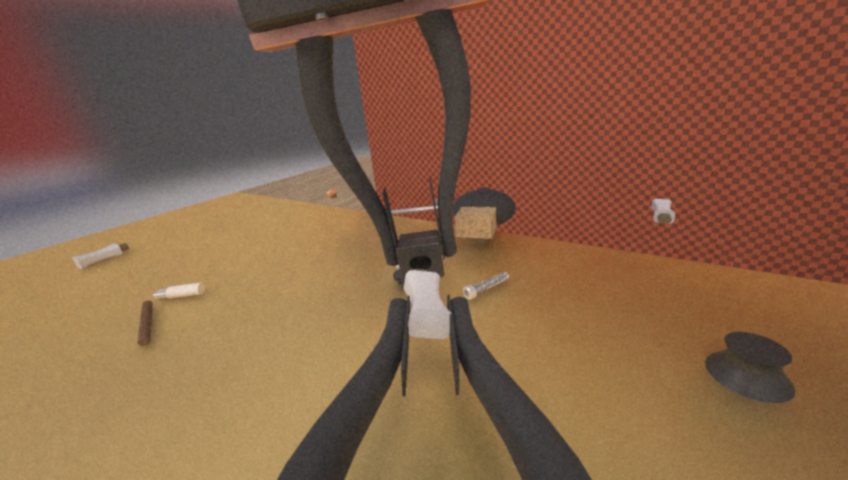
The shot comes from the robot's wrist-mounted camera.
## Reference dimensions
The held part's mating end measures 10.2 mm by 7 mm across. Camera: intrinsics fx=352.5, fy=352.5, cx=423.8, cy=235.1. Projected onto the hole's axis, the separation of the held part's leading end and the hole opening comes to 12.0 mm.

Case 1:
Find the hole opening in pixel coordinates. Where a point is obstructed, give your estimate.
[420, 263]
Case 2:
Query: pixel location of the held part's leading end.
[420, 276]
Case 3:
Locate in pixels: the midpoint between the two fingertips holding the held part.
[428, 306]
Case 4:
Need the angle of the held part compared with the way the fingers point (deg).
6 degrees
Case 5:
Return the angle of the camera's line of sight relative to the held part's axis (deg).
24 degrees
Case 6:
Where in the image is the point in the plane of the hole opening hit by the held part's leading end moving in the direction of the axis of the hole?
[420, 265]
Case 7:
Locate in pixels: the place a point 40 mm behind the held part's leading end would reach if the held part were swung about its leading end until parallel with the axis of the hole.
[418, 322]
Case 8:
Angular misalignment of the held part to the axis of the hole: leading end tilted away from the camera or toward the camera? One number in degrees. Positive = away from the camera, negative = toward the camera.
1
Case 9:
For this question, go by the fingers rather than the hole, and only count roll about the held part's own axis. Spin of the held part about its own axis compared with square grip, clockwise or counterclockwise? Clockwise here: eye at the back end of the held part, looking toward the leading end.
Clockwise
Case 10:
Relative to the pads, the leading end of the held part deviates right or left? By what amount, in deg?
Left, 5 degrees
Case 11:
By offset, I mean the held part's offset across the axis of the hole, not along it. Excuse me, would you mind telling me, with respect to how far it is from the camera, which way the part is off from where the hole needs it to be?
Too far from the camera
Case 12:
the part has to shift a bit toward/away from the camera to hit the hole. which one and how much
toward, 1.5 mm
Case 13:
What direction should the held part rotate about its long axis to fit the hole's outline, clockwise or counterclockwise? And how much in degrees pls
Counterclockwise, 17 degrees
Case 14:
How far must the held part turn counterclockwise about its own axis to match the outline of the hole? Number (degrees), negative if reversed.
17
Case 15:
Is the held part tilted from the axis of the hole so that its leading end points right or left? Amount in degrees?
Left, 6 degrees
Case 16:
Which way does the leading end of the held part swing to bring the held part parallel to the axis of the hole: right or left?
Right
